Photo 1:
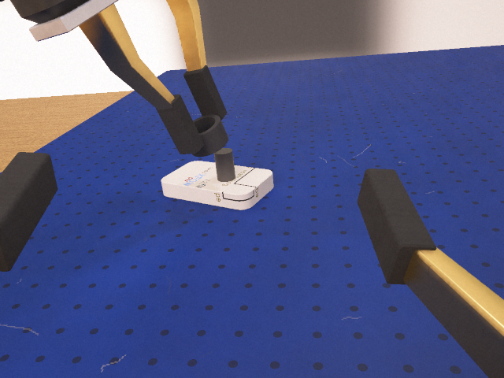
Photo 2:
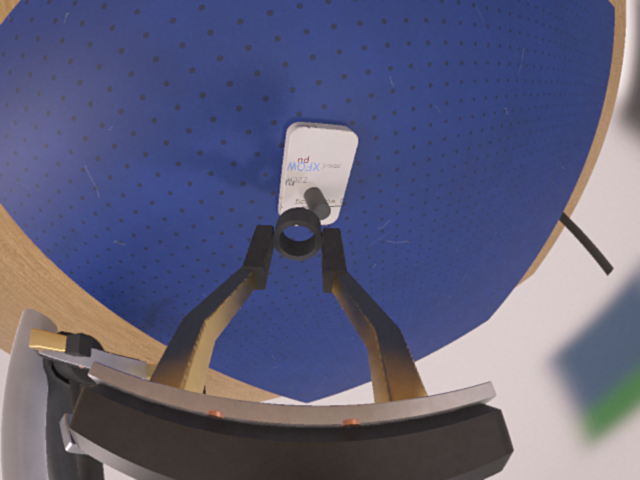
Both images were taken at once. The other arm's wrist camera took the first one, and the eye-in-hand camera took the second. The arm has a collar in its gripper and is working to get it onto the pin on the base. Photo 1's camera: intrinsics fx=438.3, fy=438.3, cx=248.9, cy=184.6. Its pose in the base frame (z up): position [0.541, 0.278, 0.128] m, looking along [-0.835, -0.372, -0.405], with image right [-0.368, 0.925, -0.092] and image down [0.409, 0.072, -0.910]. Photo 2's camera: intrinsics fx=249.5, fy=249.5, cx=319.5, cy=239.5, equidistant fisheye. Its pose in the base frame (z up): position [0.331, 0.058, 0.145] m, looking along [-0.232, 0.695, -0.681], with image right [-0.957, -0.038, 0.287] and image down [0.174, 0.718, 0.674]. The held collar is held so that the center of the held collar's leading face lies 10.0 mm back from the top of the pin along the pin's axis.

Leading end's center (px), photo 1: (209, 145)
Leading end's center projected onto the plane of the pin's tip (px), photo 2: (295, 216)
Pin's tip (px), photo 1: (223, 151)

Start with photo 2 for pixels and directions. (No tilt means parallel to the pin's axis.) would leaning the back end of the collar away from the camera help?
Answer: yes
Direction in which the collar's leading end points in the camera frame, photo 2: [-0.02, -0.57, 0.82]
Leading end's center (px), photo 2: (298, 226)
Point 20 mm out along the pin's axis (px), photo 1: (219, 122)

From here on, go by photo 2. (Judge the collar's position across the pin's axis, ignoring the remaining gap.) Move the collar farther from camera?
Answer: Yes
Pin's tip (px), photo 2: (321, 212)
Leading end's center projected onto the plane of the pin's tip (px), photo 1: (211, 159)

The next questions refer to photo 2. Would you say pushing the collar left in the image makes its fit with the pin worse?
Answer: Yes

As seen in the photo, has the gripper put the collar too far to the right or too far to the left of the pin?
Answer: It has put it too far to the left.
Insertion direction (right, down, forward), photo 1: [0.09, 0.91, 0.40]
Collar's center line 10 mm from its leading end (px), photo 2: (297, 236)
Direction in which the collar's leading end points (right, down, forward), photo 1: [0.34, 0.76, 0.55]
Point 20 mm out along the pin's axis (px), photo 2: (331, 234)

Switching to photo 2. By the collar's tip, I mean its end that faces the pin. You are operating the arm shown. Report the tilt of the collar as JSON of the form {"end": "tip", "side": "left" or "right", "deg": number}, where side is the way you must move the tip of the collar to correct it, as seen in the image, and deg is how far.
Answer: {"end": "tip", "side": "left", "deg": 12}

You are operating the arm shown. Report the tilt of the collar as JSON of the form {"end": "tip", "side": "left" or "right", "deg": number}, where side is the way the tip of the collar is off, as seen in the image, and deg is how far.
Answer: {"end": "tip", "side": "right", "deg": 12}

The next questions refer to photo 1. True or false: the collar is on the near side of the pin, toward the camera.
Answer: True

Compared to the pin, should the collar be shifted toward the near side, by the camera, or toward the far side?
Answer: Toward the far side, 14.2 mm.

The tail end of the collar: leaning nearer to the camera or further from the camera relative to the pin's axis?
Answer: Nearer

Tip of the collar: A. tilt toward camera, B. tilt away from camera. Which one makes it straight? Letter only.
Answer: A
